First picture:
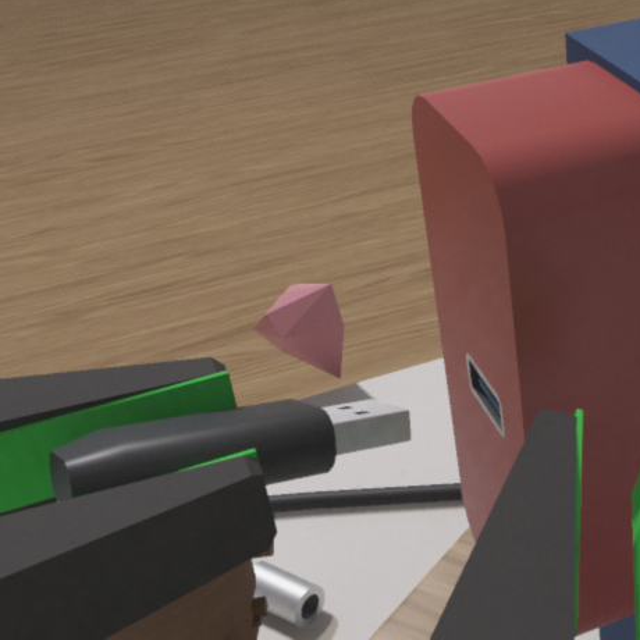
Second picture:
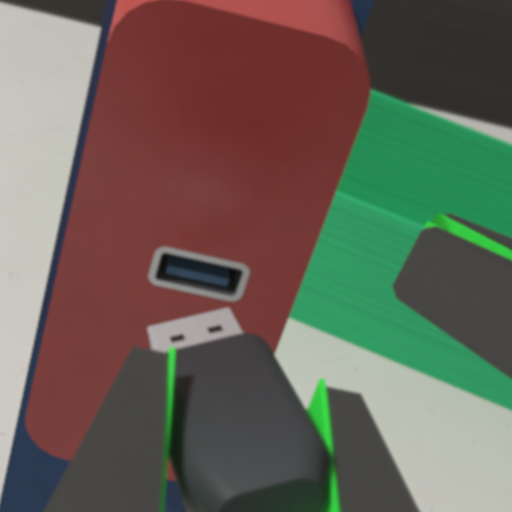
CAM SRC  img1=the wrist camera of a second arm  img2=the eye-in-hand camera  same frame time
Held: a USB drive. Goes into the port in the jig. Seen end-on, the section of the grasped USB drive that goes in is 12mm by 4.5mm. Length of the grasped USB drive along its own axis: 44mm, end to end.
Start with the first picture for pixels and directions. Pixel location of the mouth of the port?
(485, 394)
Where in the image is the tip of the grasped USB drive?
(391, 419)
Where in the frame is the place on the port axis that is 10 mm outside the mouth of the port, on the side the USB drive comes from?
(419, 414)
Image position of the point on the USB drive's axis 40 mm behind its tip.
(93, 474)
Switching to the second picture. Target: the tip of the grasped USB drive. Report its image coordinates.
(190, 330)
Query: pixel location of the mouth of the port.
(198, 274)
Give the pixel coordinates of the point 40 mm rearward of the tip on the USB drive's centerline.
(262, 489)
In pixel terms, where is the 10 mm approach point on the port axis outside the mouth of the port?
(197, 314)
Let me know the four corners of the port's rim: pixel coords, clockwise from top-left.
(161, 251), (244, 269), (234, 296), (154, 279)
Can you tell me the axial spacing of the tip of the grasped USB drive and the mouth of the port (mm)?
14.0 mm
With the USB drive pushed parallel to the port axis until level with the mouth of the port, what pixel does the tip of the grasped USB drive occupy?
(193, 273)
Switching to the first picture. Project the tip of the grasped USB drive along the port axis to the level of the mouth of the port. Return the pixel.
(483, 391)
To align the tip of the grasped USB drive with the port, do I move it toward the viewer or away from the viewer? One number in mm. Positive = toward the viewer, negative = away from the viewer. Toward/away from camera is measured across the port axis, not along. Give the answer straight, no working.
0.6
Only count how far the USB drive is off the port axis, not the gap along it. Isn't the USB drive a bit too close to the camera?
No
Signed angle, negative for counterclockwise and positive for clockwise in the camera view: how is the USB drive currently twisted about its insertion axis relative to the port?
-22°
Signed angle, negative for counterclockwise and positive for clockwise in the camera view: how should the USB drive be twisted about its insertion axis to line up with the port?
22°
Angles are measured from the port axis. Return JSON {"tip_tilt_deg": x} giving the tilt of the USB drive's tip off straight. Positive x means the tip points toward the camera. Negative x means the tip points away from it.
{"tip_tilt_deg": -17}
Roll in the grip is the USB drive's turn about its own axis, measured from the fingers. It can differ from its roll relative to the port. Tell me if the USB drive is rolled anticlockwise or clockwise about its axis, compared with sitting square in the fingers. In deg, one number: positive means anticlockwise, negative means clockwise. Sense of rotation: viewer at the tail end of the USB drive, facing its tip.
24
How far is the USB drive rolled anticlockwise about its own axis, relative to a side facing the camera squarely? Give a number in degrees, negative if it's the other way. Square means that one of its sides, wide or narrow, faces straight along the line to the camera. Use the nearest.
-12
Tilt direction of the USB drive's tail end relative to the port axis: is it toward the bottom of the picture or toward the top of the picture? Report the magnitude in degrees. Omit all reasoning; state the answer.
Up, 6°
